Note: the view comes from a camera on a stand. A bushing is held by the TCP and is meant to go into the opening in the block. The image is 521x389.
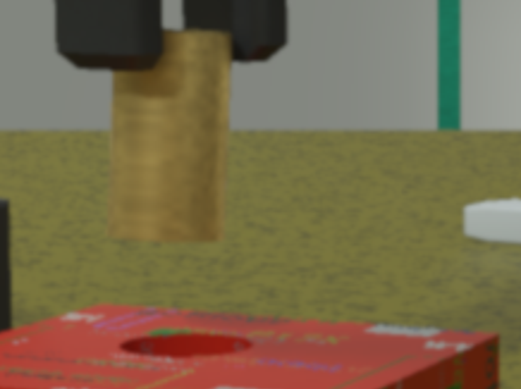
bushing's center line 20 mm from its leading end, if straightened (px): [163, 64]
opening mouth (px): [186, 344]
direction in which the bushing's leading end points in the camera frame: [-0.04, 1.00, 0.04]
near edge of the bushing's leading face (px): [165, 242]
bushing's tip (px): [165, 237]
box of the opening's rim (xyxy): [119, 333, 253, 357]
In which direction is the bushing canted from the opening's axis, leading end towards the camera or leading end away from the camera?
towards
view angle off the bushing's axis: 85 degrees
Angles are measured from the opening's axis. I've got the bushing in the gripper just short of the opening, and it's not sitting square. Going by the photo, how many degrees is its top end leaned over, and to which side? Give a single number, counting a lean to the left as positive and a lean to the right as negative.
-3°
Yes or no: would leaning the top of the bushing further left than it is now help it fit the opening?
yes
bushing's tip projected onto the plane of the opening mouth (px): [167, 340]
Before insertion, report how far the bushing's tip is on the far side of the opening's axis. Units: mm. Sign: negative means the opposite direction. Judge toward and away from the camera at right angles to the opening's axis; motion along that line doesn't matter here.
3.2
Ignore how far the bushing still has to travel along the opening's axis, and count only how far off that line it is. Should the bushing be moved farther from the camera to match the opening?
No
